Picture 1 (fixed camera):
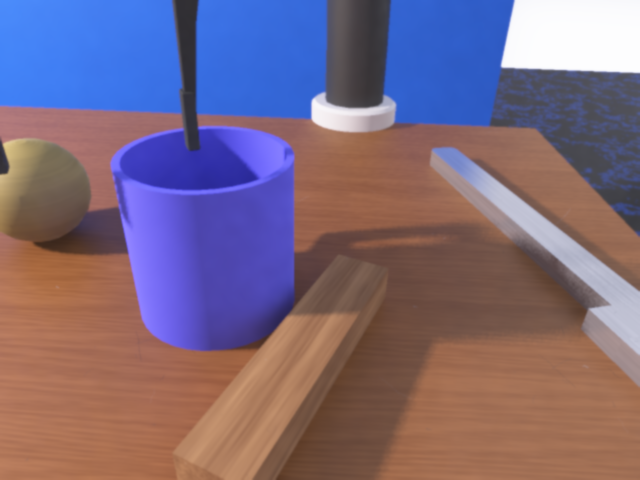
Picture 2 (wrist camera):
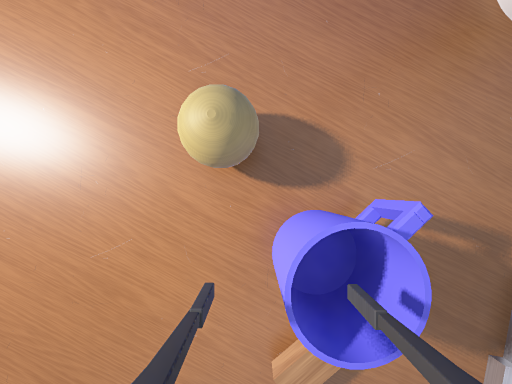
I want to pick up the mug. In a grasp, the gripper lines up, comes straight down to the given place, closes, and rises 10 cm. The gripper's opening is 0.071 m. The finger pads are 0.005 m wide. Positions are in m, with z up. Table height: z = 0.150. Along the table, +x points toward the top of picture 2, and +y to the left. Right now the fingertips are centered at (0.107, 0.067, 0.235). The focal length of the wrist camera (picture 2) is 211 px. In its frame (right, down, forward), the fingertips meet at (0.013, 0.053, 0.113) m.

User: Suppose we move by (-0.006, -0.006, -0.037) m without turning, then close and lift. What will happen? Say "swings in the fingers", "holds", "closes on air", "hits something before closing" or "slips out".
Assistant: holds

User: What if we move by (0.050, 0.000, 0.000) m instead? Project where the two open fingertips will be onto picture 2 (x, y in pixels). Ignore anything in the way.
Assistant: (214, 195) and (347, 197)

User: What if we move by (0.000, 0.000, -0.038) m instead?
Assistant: (224, 265) and (323, 266)

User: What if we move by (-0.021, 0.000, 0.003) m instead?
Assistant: (213, 334) and (349, 335)

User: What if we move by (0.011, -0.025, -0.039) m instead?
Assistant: (259, 250) and (357, 250)
